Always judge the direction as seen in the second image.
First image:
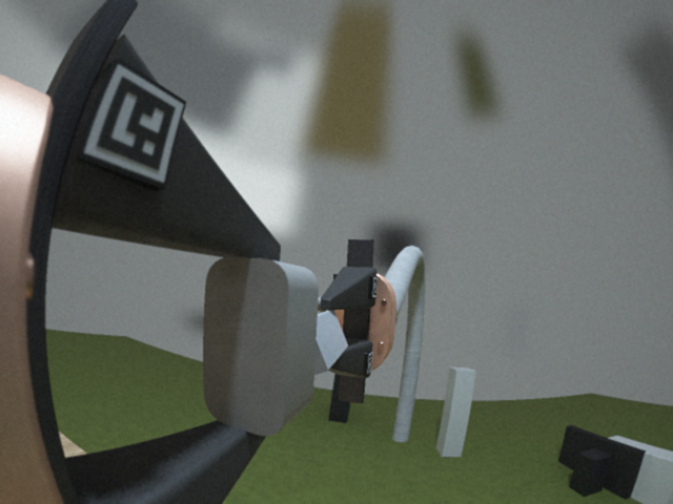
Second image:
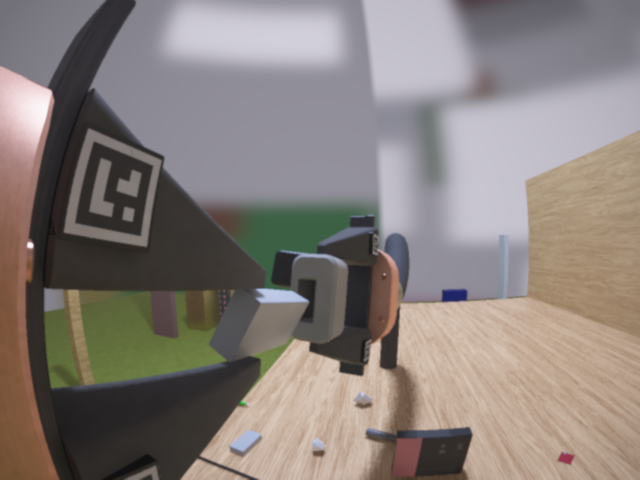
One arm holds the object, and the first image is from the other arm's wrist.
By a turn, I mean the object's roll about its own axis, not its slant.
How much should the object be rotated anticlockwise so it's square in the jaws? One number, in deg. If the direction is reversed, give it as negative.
24.5

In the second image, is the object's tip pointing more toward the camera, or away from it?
Away

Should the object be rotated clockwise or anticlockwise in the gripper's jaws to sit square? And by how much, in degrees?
Anticlockwise, 24.5 degrees
